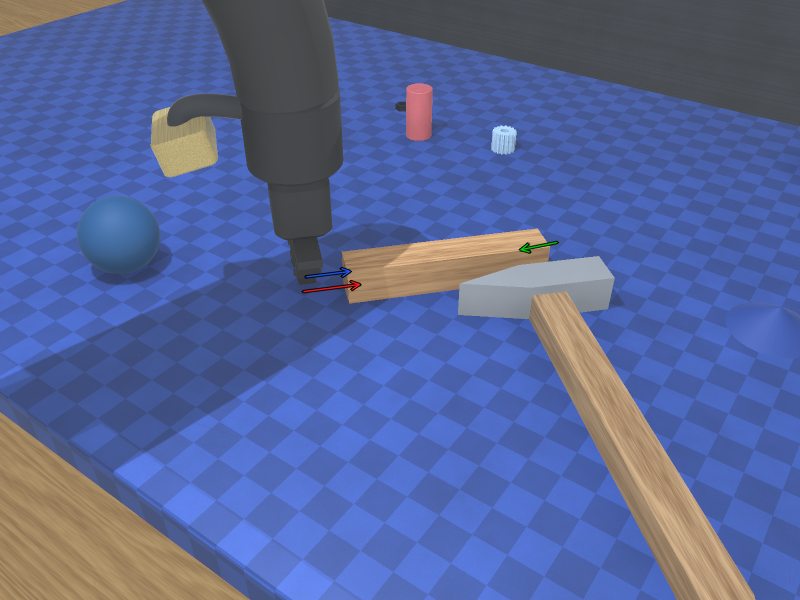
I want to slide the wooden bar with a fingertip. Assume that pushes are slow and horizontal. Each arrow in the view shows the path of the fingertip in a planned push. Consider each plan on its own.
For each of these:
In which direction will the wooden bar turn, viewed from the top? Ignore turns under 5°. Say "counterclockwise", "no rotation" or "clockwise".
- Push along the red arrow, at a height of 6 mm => no rotation
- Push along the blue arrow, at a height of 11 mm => no rotation
